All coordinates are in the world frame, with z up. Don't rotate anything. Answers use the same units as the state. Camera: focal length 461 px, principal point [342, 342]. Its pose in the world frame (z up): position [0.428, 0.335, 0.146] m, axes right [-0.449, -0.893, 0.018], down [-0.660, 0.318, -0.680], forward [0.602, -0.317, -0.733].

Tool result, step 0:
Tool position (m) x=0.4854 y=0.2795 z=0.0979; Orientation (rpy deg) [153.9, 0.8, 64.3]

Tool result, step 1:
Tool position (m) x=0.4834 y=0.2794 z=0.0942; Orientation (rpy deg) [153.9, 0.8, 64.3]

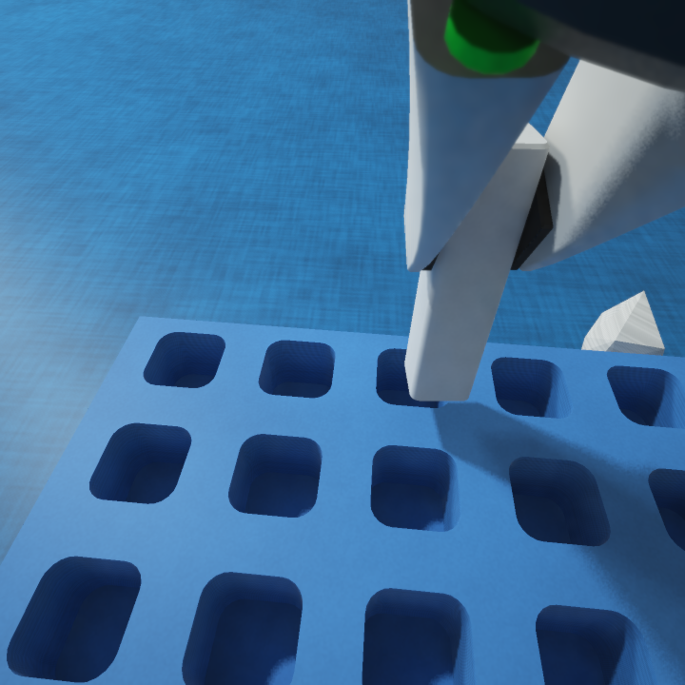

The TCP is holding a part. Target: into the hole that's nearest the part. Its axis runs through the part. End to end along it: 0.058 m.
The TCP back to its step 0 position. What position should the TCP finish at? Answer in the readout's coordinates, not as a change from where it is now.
x=0.4854 y=0.2795 z=0.0979
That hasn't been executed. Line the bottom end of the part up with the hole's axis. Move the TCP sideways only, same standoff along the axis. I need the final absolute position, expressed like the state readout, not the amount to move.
x=0.4936 y=0.2777 z=0.0942
